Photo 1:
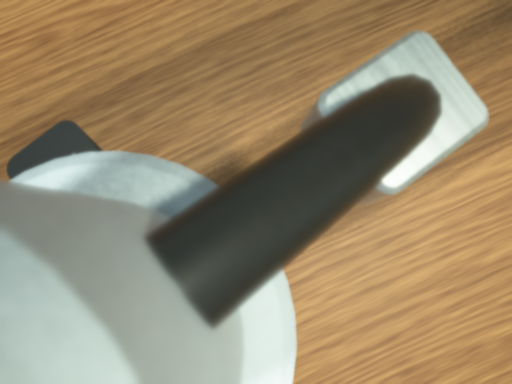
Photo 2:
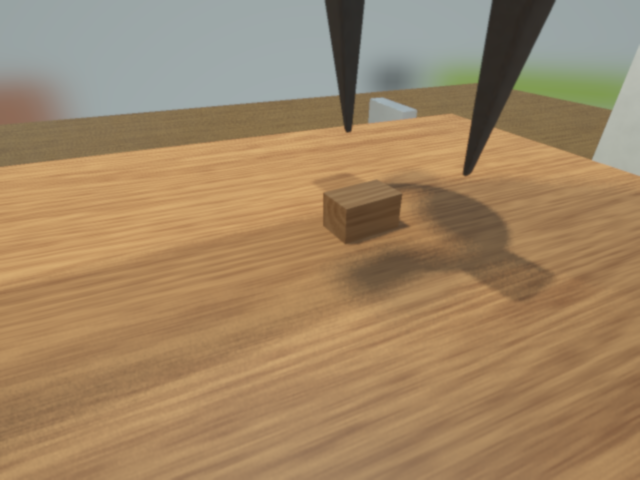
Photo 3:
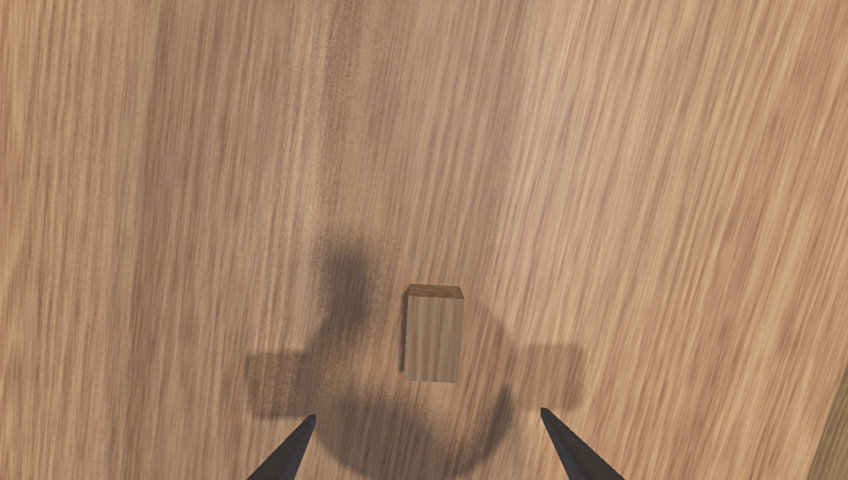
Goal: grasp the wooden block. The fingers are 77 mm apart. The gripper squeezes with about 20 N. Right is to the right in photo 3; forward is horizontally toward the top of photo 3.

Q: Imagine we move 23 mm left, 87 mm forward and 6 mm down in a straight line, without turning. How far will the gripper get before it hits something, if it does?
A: All the way
